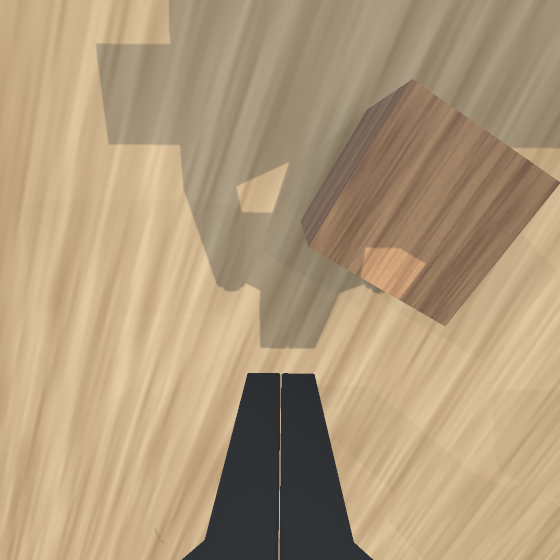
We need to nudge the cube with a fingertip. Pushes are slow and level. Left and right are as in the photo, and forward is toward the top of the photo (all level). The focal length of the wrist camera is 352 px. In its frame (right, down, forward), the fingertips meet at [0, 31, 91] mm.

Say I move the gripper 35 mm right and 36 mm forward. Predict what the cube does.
It slides, and turns counterclockwise by about 35° (seen from above).
